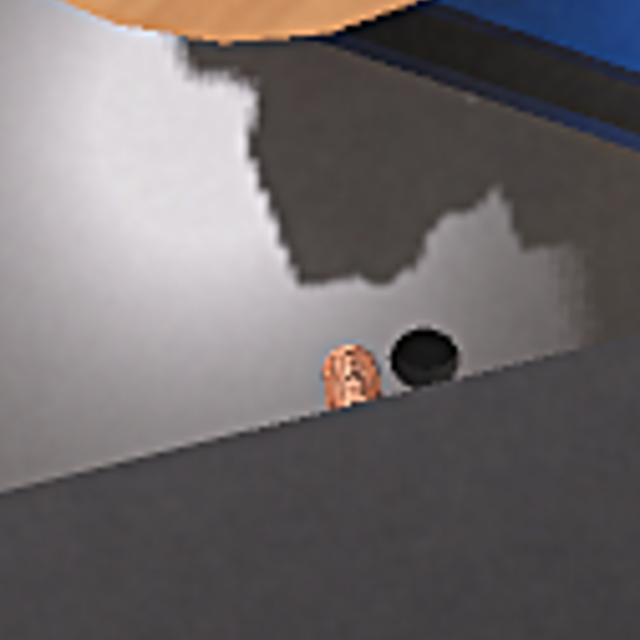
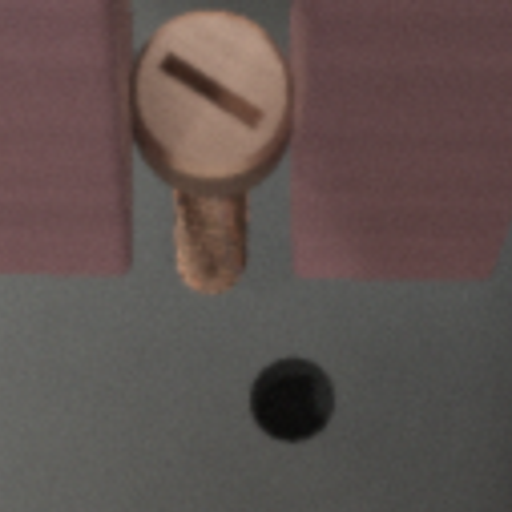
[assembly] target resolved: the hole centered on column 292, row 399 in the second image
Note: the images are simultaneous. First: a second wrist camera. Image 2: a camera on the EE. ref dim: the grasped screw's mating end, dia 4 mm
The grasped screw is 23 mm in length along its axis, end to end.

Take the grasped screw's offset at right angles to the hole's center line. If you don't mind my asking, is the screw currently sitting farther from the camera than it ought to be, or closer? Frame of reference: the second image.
farther
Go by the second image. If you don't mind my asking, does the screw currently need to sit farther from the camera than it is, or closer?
closer
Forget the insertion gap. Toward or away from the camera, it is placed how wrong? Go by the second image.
Too far away from the camera
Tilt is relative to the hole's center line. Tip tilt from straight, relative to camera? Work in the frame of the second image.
3° away from the camera.
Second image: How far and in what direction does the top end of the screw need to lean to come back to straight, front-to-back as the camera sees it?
3° away from the camera
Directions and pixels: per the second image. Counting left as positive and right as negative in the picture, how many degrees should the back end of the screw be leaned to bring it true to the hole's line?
6°
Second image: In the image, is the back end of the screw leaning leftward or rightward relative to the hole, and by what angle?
Rightward, 6°
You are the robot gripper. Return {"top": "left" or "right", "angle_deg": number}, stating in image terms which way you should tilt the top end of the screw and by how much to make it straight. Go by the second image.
{"top": "left", "angle_deg": 6}
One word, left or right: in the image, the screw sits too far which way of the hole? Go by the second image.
left
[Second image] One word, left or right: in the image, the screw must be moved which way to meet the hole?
right
